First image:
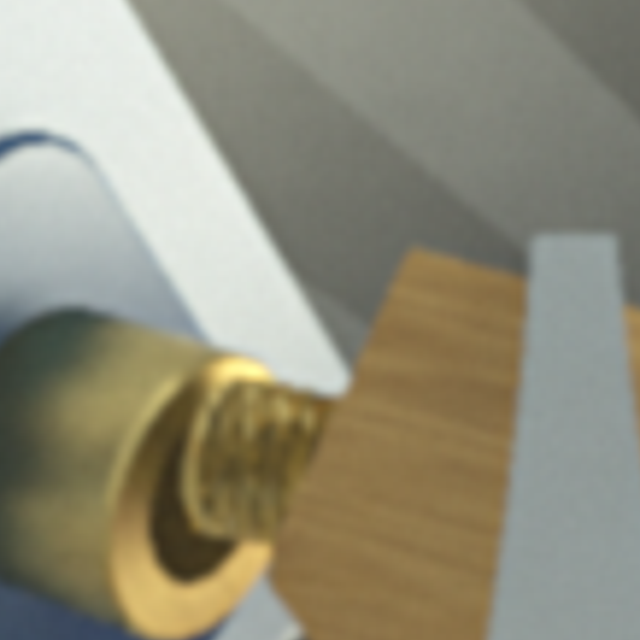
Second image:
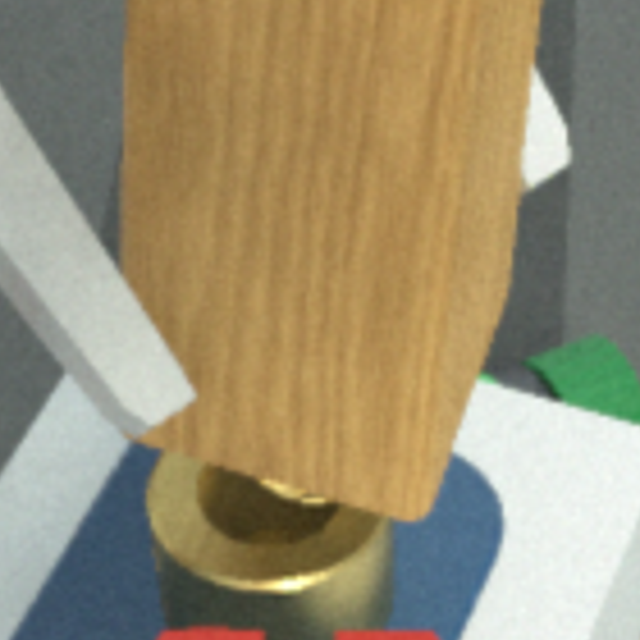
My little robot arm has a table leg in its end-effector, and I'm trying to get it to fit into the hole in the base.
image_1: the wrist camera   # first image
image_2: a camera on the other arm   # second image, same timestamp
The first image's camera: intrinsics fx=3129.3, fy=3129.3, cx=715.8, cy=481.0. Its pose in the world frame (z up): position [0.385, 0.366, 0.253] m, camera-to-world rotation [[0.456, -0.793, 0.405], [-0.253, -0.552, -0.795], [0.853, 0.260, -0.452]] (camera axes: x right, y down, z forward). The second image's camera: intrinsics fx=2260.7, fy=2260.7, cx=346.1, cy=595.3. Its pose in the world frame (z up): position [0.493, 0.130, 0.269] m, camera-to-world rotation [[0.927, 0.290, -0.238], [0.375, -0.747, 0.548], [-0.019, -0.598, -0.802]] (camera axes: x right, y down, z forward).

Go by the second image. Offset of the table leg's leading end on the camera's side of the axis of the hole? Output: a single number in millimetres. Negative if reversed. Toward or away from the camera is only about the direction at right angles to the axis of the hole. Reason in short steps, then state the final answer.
The second image: tip at [310, 448], hole at [270, 488]
The first image: tip at [224, 451], hole at [206, 499]
Let g be the gap along the axis, d the offset away from the second image's camera, and s the offset to the right in the second image
s ≈ 3.1 mm
In the second image it looks 2.7 mm out along the axis: 0.64 g + 0.77 d - 0.01 s = 2.7
In the first image it looks 0.1 mm out along the axis: 0.81 g - 0.58 d - 0.02 s = 0.1
Solving: g = 1.7 mm, d = 2.1 mm
Answer: -2.1
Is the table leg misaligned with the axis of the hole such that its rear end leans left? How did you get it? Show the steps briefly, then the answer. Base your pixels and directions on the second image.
Tip at [310, 448]
30 mm back along its center line: [329, 174]
If it were straight, that would be at [295, 133]
The difference has a component of 31.0 px right
At about 16.27 px/mm, that's 31.0 / 16.27 = 1.9 mm
Its rear end leans asin(1.9 / 30) = 4° that way, so its tip points left
Answer: no
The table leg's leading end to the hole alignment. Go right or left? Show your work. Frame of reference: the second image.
Tip at [310, 448], hole at [270, 488]
Gap along the axis ≈ 1.7 mm
Pushed straight in, it lands at [311, 463]
Its miss has a component of 42.7 px right
Scale that way ≈ 13.74 px/mm
Offset = 42.7 / 13.74 = 3.1 mm
Answer: left
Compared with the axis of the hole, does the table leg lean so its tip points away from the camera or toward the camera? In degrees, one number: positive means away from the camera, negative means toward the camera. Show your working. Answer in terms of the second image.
Tip at [310, 448]
30 mm back along its center line: [329, 174]
If it were straight, that would be at [295, 133]
The difference has a component of 39.5 px toward the camera
At about 11.14 px/mm, that's 39.5 / 11.14 = 3.5 mm
Its rear end leans asin(3.5 / 30) = 7° that way, so its tip points away from the camera
Answer: 7
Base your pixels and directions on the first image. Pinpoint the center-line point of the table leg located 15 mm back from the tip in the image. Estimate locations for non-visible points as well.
[448, 507]
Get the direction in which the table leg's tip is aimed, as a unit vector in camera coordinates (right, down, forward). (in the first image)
[-0.91, -0.22, 0.34]
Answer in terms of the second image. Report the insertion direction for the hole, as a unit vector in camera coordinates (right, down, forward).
[0.02, 0.60, 0.80]
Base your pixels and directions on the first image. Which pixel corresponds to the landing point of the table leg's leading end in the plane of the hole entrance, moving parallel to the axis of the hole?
[202, 444]
